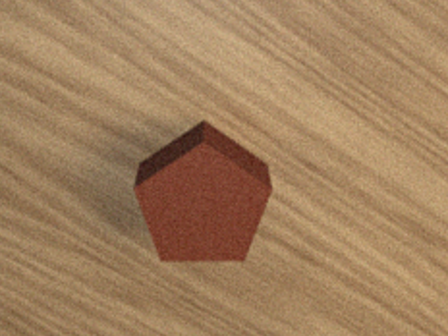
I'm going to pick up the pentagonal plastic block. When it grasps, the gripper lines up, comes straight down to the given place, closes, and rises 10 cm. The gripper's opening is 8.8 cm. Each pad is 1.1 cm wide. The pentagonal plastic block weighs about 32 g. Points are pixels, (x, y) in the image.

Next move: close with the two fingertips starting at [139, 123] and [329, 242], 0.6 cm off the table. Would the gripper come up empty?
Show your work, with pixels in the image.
Way in: clear.
The fingers overlap it by 1.6 cm from their tips.
Width at the pads: 4.0 cm
Once gripped, the pads press on it about 20° from head-on.
Weight: about 32 g
Center of mass: [203, 195], 0.9 cm horizontally from the middle of where it's gripped
The pads can hold that.
Answer: No.
